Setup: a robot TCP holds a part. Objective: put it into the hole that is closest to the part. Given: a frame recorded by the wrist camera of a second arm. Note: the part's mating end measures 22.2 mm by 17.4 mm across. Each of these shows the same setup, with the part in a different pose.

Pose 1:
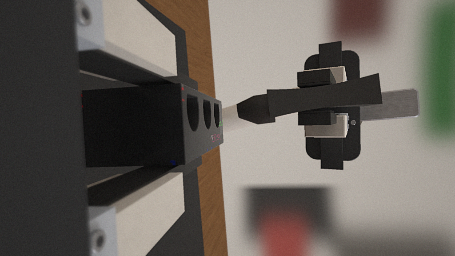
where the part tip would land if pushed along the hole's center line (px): (207, 111)

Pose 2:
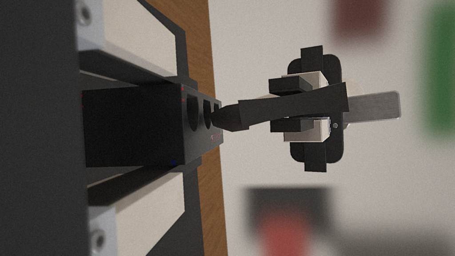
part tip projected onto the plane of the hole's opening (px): (208, 118)

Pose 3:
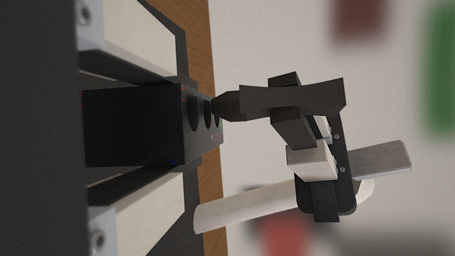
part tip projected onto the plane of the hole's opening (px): (208, 106)

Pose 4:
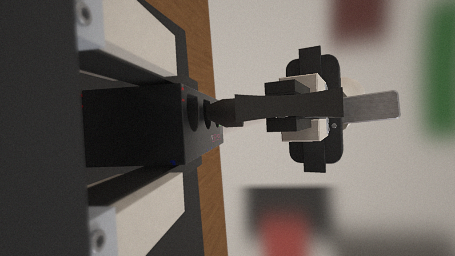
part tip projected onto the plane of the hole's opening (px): (207, 111)

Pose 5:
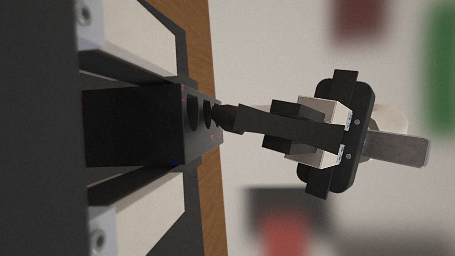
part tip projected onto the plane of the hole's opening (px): (209, 111)

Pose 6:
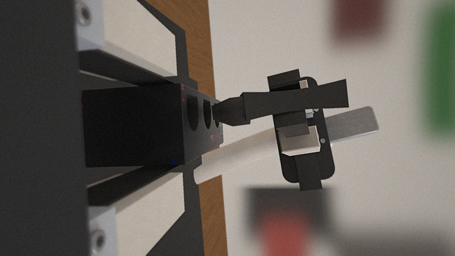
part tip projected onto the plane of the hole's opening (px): (205, 111)
